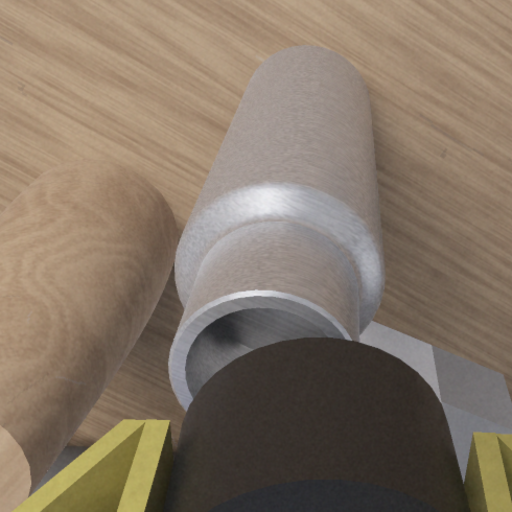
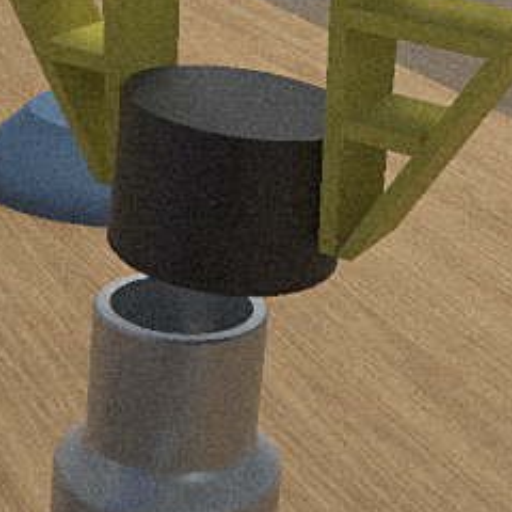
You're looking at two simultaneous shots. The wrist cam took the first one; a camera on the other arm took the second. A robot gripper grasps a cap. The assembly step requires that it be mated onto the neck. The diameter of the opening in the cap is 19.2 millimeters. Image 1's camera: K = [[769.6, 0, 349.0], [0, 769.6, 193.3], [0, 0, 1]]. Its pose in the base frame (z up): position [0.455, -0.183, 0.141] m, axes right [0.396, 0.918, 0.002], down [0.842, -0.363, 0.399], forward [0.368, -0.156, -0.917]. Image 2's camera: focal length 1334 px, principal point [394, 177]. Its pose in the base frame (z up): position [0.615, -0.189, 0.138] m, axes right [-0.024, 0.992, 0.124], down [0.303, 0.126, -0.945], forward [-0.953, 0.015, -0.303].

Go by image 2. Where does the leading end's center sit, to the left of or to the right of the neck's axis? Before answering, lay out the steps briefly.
Leading end at [223, 248], neck at [182, 303]
Gap along the axis ≈ 7.8 mm
Pushed straight on, it lands at [216, 322]
Its miss has a component of 35.6 px right
Scale that way ≈ 10.12 px/mm
Offset = 35.6 / 10.12 = 3.5 mm
Answer: right

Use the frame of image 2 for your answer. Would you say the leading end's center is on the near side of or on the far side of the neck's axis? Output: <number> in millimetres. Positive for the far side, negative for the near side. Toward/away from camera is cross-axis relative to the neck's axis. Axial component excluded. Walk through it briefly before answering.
Image 2: leading end at [223, 248], neck at [182, 303]
Image 1: leading end at [315, 448], neck at [264, 375]
Let g be the gap along the axis, d the offset away from image 2's camera, and s the offset to the right in image 2
s ≈ 3.5 mm
In image 2 it looks 5.6 mm out along the axis: 0.91 g + 0.41 d - 0.01 s = 5.6
In image 1 it looks 5.2 mm out along the axis: 0.61 g - 0.6 d - 0.52 s = 5.2
Solving: g = 7.9 mm, d = -3.7 mm
Answer: -3.7

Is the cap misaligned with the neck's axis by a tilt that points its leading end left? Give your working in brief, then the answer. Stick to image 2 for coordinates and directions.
Leading end at [223, 248]
10 mm back along its center line: [237, 151]
If it were straight, that would be at [232, 150]
The difference has a component of 4.9 px right
At about 10.66 px/mm, that's 4.9 / 10.66 = 0.5 mm
Its tail end leans asin(0.5 / 10) = 3° that way, so its leading end points left
Answer: yes

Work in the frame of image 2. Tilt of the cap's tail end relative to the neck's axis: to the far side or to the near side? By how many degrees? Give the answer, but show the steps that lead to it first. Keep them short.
Leading end at [223, 248]
10 mm back along its center line: [237, 151]
If it were straight, that would be at [232, 150]
The difference has a component of 0.8 px to the near side
At about 3.15 px/mm, that's 0.8 / 3.15 = 0.3 mm
Its tail end leans asin(0.3 / 10) = 2° that way, so its leading end points to the far side
Answer: 2° to the near side
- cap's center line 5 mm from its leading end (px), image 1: [316, 493]
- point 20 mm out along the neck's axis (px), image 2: [198, 113]
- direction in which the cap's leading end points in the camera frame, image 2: [-0.17, 0.93, 0.32]
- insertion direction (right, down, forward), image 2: [-0.12, 0.94, 0.30]
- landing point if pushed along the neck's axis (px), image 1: [318, 388]
